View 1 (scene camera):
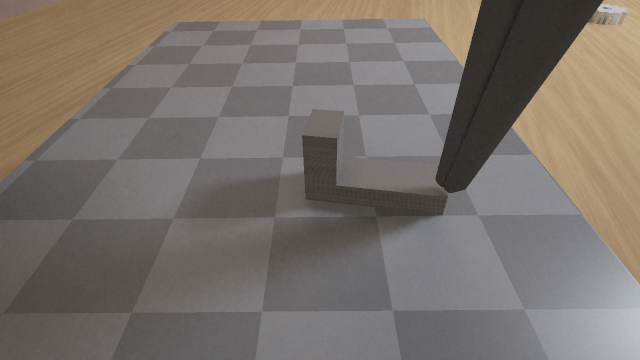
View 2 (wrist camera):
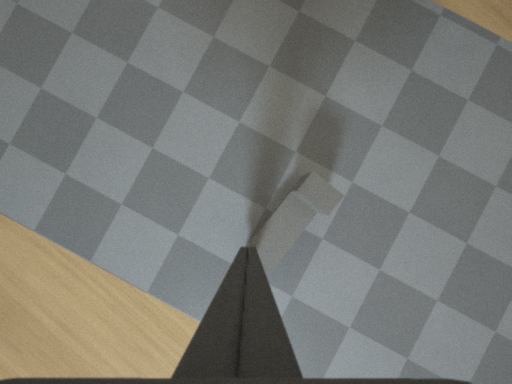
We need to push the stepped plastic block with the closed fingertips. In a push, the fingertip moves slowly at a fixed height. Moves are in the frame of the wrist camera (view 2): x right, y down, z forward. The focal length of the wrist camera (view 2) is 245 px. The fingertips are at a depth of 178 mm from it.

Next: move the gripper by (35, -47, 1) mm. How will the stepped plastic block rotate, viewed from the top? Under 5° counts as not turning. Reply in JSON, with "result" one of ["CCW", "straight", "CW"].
{"result": "CW"}

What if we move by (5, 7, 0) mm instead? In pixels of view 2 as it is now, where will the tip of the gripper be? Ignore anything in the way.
(254, 261)
